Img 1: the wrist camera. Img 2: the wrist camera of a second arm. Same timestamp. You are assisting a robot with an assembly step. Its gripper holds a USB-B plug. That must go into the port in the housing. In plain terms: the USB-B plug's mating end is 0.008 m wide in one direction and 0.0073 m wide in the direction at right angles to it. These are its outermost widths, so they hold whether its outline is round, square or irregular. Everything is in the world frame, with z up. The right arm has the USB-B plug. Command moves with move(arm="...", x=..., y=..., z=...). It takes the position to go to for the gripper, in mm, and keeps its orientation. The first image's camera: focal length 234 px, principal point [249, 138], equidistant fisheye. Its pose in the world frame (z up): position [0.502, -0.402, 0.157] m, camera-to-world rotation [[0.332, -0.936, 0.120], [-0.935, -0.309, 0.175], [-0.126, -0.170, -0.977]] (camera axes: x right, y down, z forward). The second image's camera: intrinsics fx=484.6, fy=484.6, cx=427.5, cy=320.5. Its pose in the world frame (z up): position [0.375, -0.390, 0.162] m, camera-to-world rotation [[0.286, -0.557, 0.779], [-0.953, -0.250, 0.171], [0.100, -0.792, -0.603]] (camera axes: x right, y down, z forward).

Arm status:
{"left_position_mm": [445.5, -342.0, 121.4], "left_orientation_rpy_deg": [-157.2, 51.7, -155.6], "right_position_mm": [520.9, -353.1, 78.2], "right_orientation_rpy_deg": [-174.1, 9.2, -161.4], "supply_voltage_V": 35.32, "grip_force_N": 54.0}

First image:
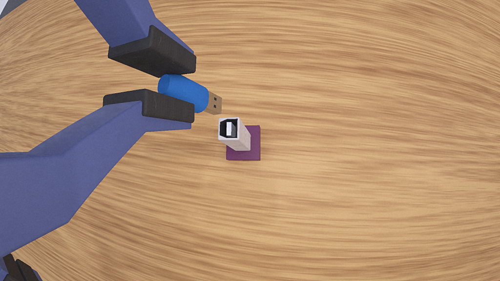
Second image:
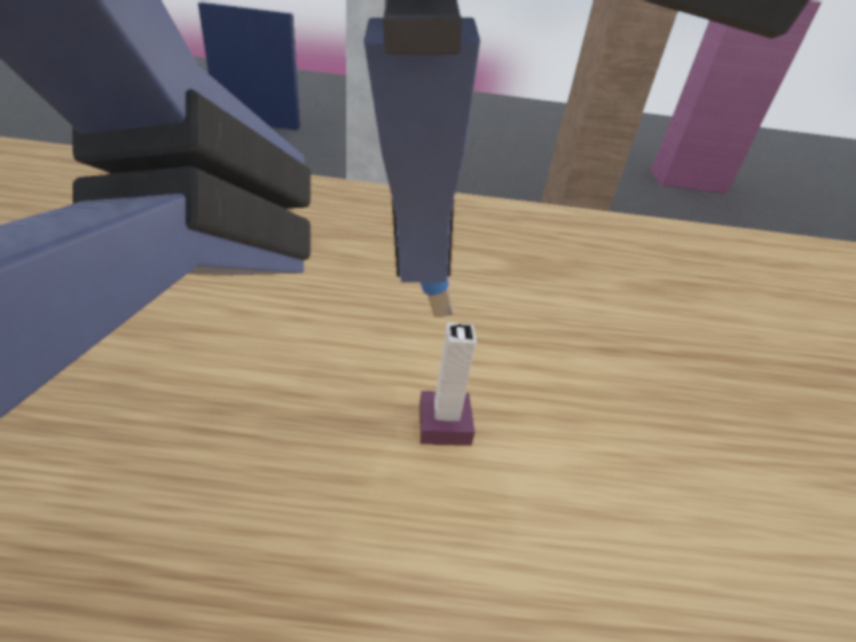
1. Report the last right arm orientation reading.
[-174.1, 9.2, -161.4]

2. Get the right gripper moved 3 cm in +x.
move(arm="right", x=550.9, y=-353.1, z=78.2)

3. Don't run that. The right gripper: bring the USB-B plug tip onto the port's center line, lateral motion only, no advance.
move(arm="right", x=513.1, y=-362.5, z=78.2)
